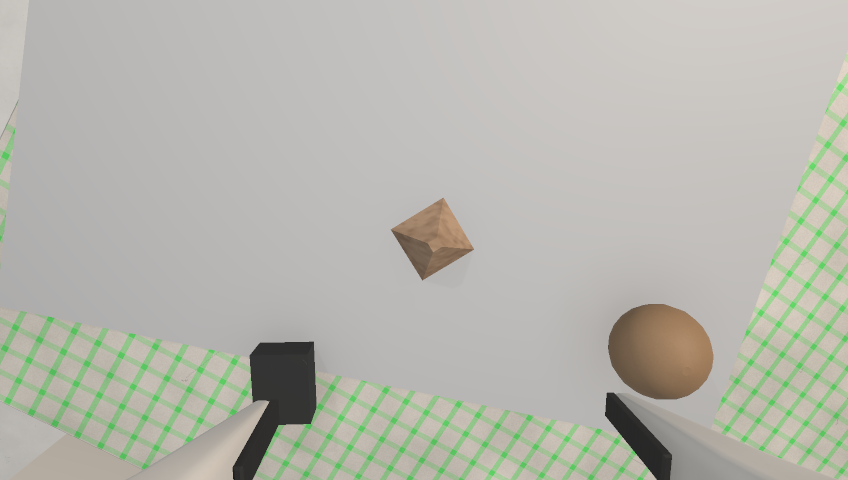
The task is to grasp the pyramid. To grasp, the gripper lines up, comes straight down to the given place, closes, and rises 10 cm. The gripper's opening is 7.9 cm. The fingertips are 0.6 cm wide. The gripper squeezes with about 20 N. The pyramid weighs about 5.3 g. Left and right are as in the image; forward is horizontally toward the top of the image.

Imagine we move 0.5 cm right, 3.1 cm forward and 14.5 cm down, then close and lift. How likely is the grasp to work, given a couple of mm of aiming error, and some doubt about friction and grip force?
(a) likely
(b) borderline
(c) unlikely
c

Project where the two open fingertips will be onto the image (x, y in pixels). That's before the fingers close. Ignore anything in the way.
(356, 216) and (501, 215)

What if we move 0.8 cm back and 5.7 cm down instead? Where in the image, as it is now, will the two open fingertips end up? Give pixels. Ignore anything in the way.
(321, 349) and (537, 345)
